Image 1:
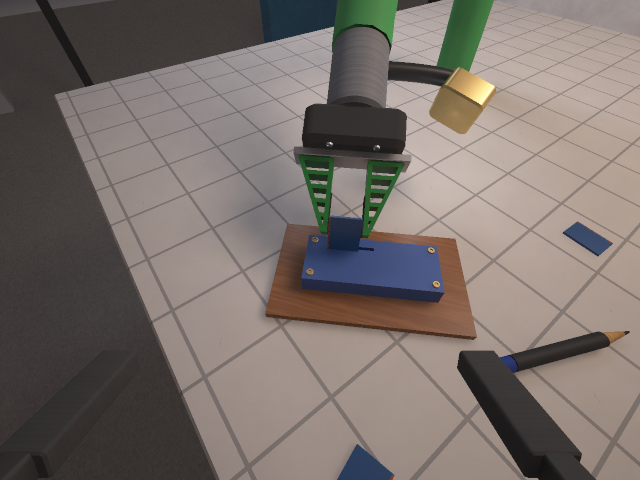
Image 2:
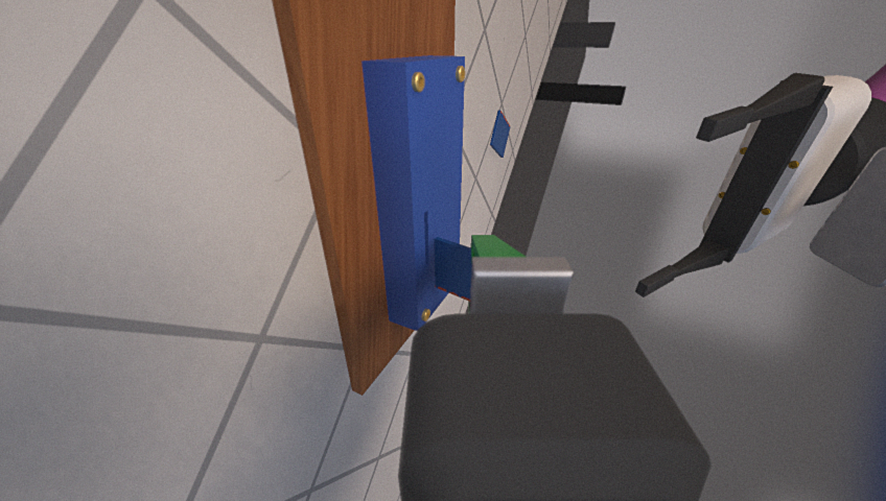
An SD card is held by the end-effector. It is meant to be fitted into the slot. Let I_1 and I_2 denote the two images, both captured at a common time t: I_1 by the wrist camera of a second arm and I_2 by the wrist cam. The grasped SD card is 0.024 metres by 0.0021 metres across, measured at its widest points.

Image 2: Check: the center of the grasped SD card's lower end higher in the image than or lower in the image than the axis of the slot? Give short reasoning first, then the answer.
Leading end at (435, 262), slot at (426, 240)
Gap along the axis ≈ 1.7 mm
Pushed straight in, it lands at (432, 261)
Its miss has a component of 19.2 px toward the bottom of the picture
Scale that way ≈ 2.47 px/mm
Offset = 19.2 / 2.47 = 7.8 mm
Answer: lower
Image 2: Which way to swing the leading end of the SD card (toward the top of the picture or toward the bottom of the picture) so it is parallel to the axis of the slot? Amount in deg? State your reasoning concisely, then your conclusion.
Leading end at (435, 262)
10 mm back along its center line: (456, 270)
If it were straight, that would be at (457, 268)
The difference has a component of 1.8 px toward the bottom of the picture
At about 2.48 px/mm, that's 1.8 / 2.48 = 0.7 mm
Its tail end leans asin(0.7 / 10) = 4° that way, so its leading end points toward the top of the picture
Answer: down, 4°
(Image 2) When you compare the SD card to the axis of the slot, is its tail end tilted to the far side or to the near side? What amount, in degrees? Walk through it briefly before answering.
If it were straight, the SD card would be seen about 67° from end-on
It's seen about 61° from end-on
Its tail end leans 67 - 61 = 6° to the near side, so its leading end points to the far side
Answer: near side, 6°
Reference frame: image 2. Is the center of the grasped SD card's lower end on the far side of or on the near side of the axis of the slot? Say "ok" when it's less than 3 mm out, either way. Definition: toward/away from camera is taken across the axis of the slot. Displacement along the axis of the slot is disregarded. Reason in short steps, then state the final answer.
Image 2: leading end at (435, 262), slot at (426, 240)
Image 1: leading end at (342, 249), slot at (358, 248)
Let g be the gap along the axis, d the offset away from image 2's camera, and s the offset downward in image 2
s ≈ 7.8 mm
In image 2 it looks 5.9 mm out along the axis: 0.9 g + 0.43 d - 0.01 s = 5.9
In image 1 it looks -3.1 mm out along the axis: 0.62 g - 0.69 d + 0.38 s = -3.1
Solving: g = 1.7 mm, d = 10.3 mm
Answer: far side
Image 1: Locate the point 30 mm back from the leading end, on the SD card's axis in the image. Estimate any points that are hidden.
(345, 219)
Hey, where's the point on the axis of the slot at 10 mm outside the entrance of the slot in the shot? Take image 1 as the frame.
(359, 240)
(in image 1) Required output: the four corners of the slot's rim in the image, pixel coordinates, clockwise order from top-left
(342, 245), (374, 248), (374, 251), (342, 248)
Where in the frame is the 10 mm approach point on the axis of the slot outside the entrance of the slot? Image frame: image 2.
(449, 246)
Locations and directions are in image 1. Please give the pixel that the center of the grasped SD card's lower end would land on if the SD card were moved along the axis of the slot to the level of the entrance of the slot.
(342, 250)
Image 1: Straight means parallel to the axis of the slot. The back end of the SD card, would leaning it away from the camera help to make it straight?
No
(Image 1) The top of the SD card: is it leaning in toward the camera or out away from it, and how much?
Out away from the camera, 7 degrees
